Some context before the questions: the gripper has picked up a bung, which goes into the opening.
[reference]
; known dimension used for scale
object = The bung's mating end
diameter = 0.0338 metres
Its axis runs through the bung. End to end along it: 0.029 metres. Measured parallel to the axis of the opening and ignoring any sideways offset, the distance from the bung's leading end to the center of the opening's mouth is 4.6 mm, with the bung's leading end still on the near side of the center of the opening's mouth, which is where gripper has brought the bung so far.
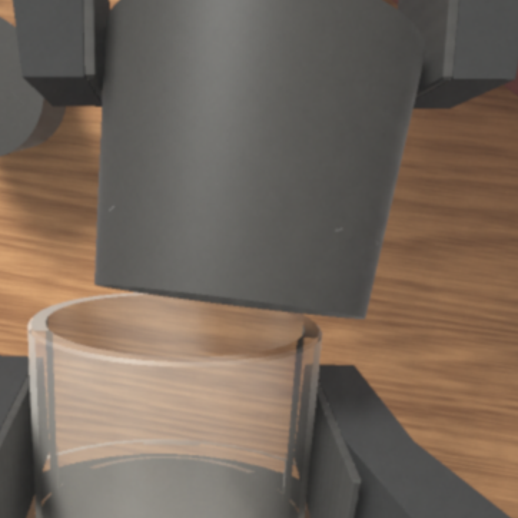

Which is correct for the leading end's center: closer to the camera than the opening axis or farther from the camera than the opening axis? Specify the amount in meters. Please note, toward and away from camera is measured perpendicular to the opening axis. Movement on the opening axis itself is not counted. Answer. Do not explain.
Closer, 0.009 m
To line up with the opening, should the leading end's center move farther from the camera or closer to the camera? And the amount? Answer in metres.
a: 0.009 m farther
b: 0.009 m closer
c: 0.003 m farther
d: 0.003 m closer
a
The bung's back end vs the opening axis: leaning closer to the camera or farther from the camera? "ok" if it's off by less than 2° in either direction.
Farther
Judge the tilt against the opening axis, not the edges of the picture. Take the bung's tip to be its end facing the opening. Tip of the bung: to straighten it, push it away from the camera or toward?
Away
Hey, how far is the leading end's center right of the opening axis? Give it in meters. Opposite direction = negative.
+0.007
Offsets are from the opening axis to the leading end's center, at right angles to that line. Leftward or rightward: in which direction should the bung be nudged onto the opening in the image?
Leftward
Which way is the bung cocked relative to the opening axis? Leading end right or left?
Left
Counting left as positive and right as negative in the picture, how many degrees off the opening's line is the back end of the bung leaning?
-5°
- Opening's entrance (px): (175, 320)
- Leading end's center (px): (227, 302)
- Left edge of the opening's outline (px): (49, 315)
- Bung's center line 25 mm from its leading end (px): (256, 86)
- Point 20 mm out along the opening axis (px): (179, 164)
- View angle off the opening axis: 76°
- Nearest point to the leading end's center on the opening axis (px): (176, 286)
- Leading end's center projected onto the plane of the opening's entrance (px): (226, 339)
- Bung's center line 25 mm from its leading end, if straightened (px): (239, 72)
